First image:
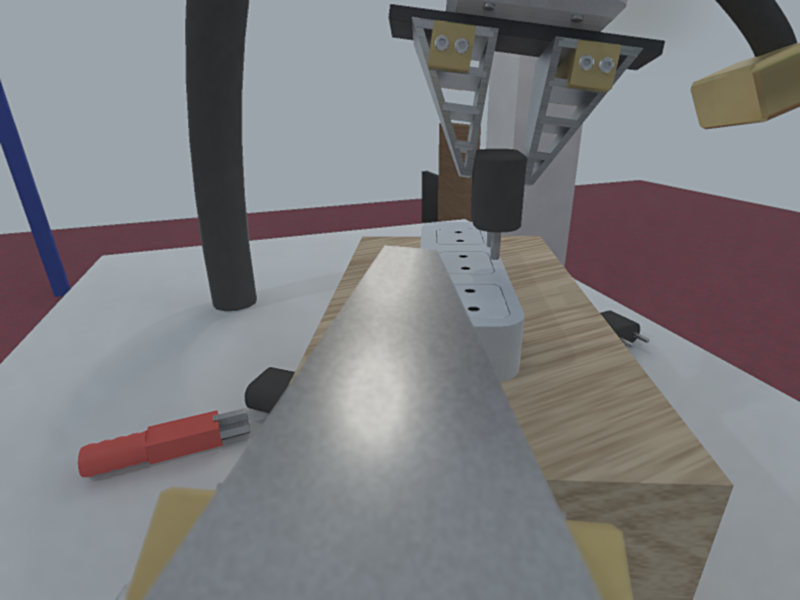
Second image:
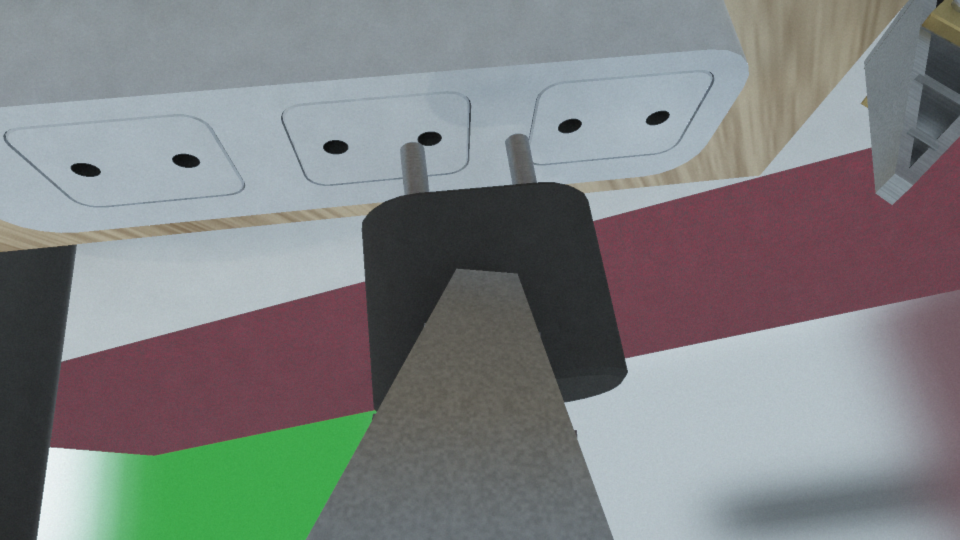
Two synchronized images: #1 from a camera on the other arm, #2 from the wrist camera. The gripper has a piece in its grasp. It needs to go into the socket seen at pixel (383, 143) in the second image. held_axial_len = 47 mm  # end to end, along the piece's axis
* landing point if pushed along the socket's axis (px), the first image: (491, 272)
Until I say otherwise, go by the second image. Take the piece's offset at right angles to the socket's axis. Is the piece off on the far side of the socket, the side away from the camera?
No
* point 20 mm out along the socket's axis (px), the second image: (390, 230)
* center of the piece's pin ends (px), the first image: (492, 252)
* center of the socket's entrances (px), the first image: (464, 262)
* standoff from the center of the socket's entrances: 1.0 cm
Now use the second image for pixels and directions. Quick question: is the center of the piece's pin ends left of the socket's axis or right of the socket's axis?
right
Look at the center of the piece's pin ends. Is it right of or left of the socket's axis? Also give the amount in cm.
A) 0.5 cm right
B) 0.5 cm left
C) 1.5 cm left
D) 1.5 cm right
D
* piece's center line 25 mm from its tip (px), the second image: (483, 269)
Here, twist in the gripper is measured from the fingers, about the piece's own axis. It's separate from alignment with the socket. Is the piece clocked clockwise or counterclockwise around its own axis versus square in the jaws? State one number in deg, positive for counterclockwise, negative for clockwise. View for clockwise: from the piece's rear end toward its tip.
-0.2
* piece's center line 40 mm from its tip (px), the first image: (497, 168)
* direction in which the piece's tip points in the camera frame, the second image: [-0.13, -0.91, 0.39]
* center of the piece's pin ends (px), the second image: (464, 142)
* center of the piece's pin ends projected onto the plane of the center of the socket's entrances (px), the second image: (457, 97)
